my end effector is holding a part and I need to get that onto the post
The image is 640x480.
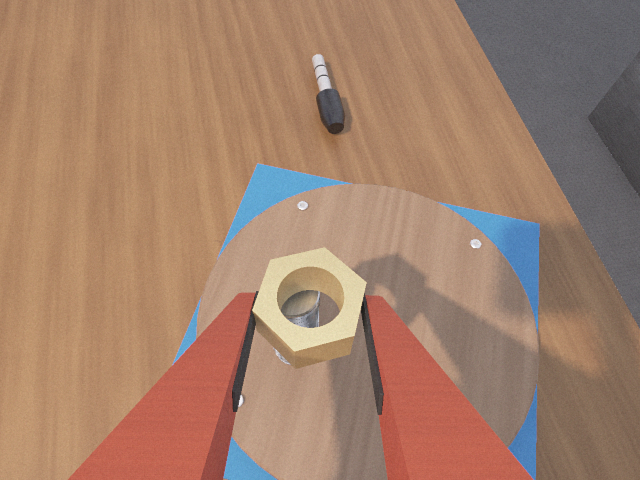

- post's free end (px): [293, 291]
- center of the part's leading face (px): [310, 317]
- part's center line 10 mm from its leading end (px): [310, 302]
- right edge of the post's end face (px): [318, 291]
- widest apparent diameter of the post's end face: 51 px
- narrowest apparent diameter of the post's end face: 45 px
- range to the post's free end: 14.2 cm
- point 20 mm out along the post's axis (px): [291, 256]
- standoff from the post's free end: 2.0 mm
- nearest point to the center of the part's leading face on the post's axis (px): [292, 288]
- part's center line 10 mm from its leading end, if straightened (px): [310, 302]
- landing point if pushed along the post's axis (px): [309, 320]
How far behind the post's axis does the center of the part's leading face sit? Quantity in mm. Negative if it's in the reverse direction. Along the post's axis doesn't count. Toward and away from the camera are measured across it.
-9.0
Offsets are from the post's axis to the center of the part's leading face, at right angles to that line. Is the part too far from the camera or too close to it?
Too close to the camera, by 9.0 mm.
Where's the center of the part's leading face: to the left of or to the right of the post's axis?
right
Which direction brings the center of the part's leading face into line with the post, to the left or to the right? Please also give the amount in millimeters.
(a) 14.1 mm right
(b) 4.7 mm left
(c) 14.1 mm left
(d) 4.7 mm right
b
